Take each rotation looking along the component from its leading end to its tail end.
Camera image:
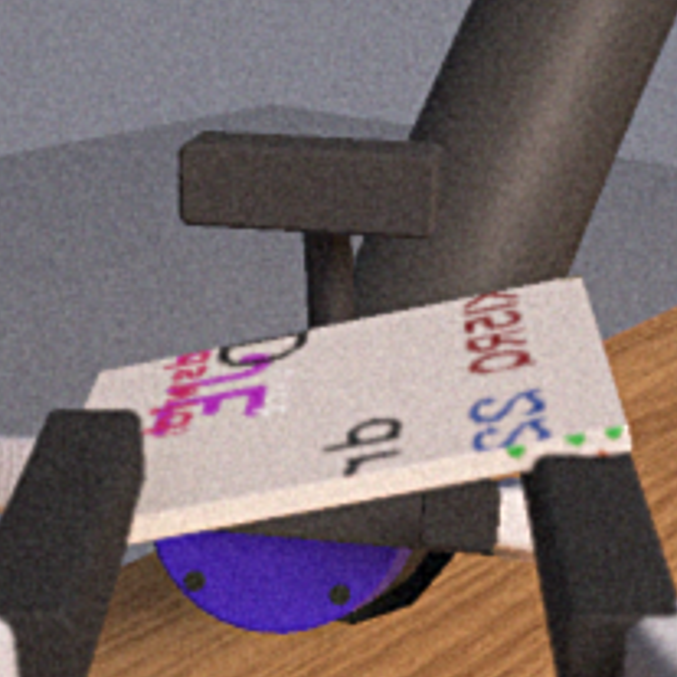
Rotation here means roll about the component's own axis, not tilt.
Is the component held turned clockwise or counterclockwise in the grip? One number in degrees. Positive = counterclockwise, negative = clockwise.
-12.7
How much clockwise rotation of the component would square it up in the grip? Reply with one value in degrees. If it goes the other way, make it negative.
-12.7
